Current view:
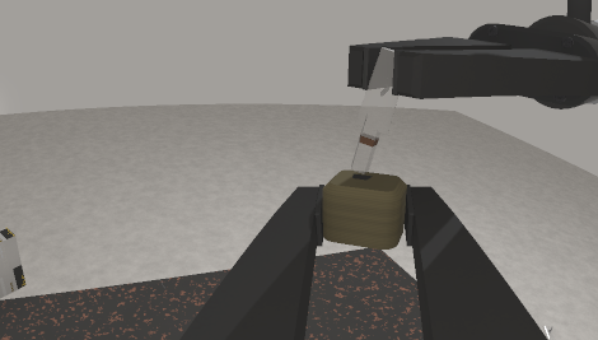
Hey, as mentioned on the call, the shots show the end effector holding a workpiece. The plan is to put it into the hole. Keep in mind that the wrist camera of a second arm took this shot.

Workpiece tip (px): (358,170)
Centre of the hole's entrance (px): (361,177)
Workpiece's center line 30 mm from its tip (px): (391,65)
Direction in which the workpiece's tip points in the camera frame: [-0.29, 0.85, 0.45]
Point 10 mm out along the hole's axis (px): (362,142)
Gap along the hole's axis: 2.5 mm
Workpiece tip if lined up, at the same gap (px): (361,168)
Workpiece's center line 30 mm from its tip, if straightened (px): (363,60)
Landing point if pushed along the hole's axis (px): (358,178)
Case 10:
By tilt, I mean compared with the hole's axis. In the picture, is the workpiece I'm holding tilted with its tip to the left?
Yes
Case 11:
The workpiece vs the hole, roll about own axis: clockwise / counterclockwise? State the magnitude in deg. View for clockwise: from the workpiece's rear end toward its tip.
Hard to tell from this view: somewhere between 16 deg clockwise and 16 deg counterclockwise. A closer look or another angle would help.
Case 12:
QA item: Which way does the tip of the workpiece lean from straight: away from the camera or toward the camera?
The tip leans 4° away from the camera.
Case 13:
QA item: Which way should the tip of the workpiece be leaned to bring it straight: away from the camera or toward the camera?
The tip should be leaned 4° toward the camera.
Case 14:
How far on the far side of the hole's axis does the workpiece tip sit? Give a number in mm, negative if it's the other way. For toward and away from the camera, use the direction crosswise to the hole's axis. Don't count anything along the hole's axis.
-1.5
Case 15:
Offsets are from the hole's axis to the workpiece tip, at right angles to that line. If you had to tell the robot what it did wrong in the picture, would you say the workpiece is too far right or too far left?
I'd say it's too far left.
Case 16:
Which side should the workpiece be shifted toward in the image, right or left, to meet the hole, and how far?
Right, 0.8 mm
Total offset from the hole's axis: 1.7 mm
